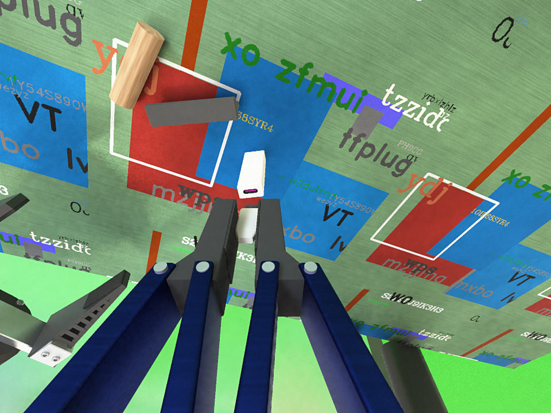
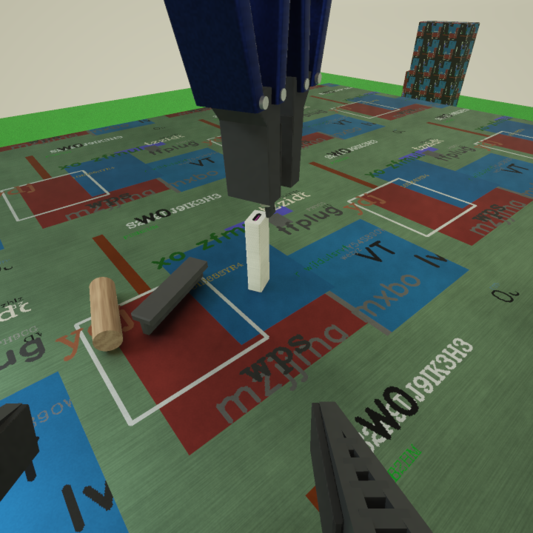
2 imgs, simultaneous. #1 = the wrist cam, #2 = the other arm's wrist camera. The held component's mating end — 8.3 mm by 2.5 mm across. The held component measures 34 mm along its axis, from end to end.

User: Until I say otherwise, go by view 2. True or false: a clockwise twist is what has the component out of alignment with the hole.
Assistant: True

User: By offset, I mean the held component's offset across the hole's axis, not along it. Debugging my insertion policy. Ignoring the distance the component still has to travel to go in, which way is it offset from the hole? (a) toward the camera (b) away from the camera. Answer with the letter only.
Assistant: a

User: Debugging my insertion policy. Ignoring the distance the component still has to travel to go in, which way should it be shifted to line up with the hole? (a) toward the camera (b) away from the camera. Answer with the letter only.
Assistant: b

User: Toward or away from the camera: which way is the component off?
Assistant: Toward the camera

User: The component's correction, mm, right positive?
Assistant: -7.5 mm

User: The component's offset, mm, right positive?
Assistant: 7.5 mm
